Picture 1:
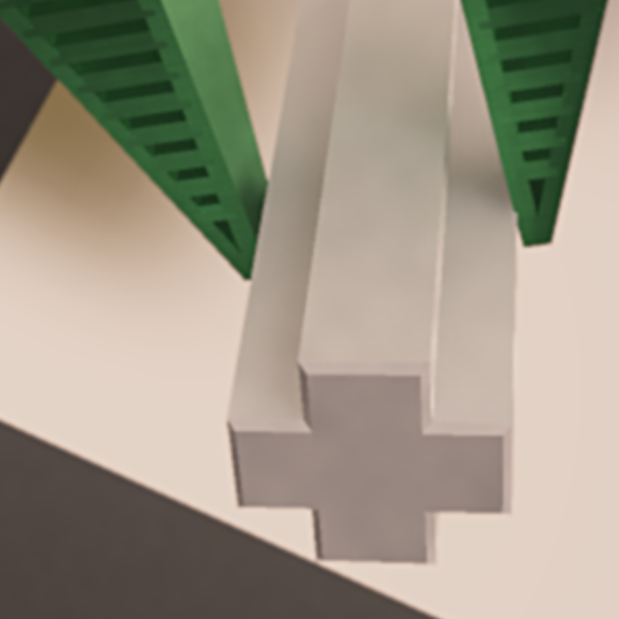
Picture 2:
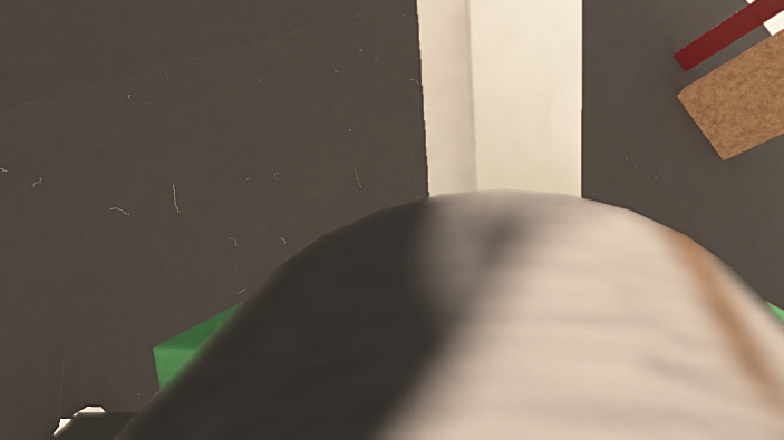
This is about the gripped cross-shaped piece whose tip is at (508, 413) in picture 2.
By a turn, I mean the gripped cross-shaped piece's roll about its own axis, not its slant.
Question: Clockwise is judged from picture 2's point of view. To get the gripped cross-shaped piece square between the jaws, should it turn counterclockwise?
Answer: no
